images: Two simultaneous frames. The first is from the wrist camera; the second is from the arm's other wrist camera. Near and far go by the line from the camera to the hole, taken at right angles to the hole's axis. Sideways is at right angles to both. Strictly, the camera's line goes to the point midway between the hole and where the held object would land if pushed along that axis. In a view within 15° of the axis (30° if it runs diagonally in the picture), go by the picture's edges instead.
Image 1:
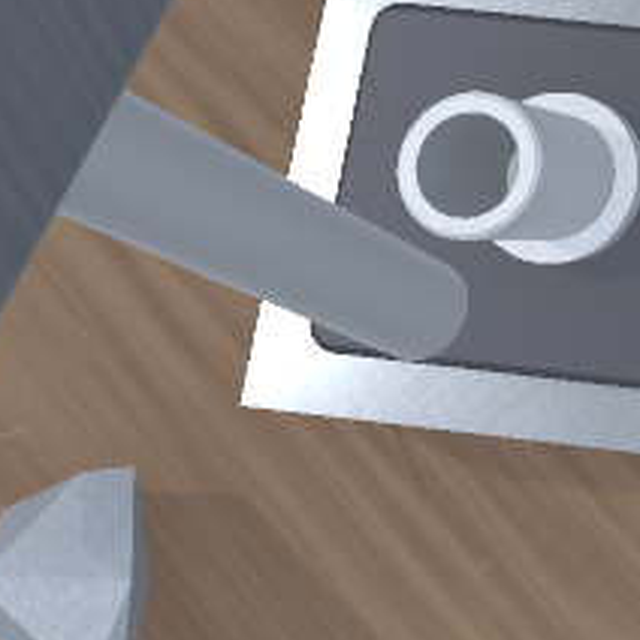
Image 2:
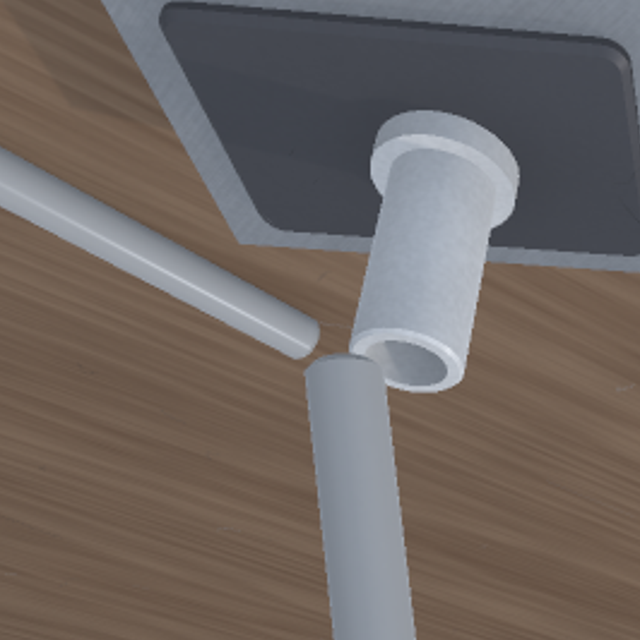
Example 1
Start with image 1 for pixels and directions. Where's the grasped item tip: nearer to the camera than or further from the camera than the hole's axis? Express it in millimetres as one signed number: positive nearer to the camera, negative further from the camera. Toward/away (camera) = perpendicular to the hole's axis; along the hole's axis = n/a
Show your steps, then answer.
Image 1: tip at (429, 314), hole at (467, 164)
Image 2: tip at (343, 363), hole at (406, 364)
Let g be the gap along the axis, d the offset away from image 1's camera, and s the offset downward in image 1
s ≈ 10.6 mm
In image 1 it looks 0.5 mm out along the axis: 0.32 g + 0.94 d - 0.12 s = 0.5
In image 2 it looks 1.4 mm out along the axis: 0.85 g - 0.23 d - 0.48 s = 1.4
Solving: g = 7.5 mm, d = -0.7 mm
Final answer: 0.7

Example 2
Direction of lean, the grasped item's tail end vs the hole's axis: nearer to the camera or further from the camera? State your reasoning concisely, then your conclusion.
Tip at (429, 314)
30 mm back along its center line: (160, 184)
If it were straight, that would be at (227, 338)
The difference has a component of 101.6 px further from the camera
At about 18.28 px/mm, that's 101.6 / 18.28 = 5.6 mm
Its tail end leans asin(5.6 / 30) = 11° that way, so its tip points nearer to the camera
Final answer: Further

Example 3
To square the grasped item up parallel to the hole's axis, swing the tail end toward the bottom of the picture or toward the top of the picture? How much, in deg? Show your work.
Tip at (429, 314)
30 mm back along its center line: (160, 184)
If it were straight, that would be at (227, 338)
The difference has a component of 153.8 px toward the top of the picture
At about 19.38 px/mm, that's 153.8 / 19.38 = 7.9 mm
Its tail end leans asin(7.9 / 30) = 15° that way, so its tip points toward the bottom of the picture
Final answer: Down, 15°
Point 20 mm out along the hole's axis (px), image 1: (365, 150)
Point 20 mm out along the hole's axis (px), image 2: (370, 536)
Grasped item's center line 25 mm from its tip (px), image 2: (373, 626)
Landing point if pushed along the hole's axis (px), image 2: (358, 298)
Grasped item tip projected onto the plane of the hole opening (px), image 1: (464, 309)

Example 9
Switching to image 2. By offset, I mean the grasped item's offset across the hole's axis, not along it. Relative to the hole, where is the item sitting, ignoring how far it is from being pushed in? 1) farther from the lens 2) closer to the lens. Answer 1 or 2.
2
